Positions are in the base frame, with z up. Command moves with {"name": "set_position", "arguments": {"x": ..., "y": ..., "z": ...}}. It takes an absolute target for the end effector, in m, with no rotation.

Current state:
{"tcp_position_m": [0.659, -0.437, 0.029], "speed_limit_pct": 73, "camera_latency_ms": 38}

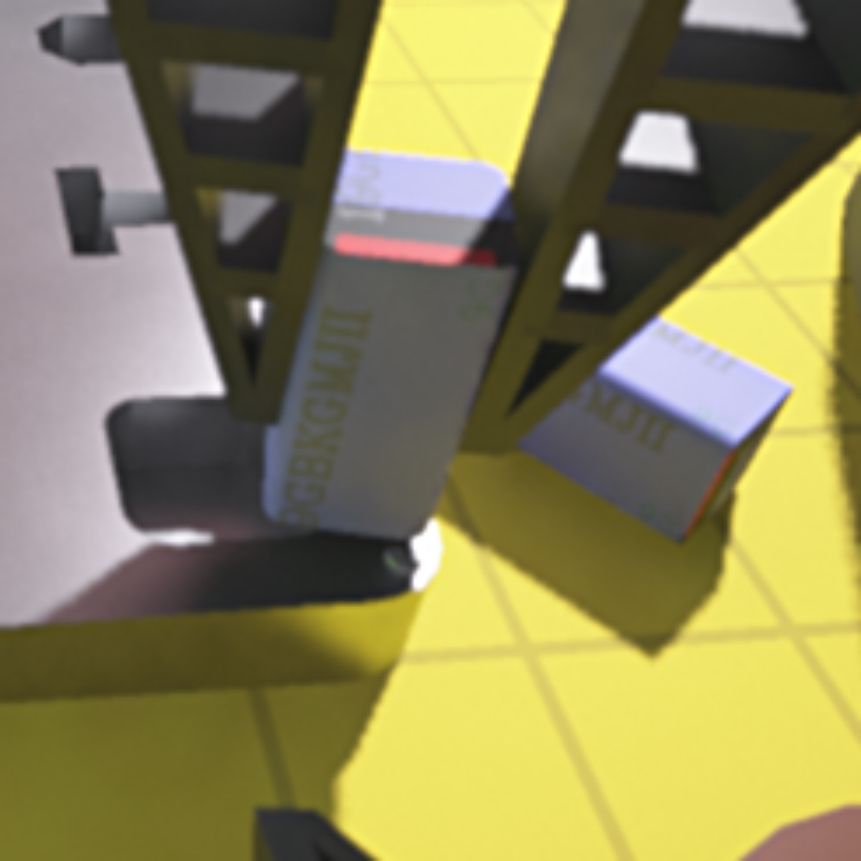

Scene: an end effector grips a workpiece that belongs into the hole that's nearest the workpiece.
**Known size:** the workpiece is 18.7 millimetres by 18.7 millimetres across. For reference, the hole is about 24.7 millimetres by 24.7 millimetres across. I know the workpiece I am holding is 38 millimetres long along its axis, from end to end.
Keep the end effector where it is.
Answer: {"name": "set_position", "arguments": {"x": 0.659, "y": -0.437, "z": 0.029}}
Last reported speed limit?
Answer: 73%
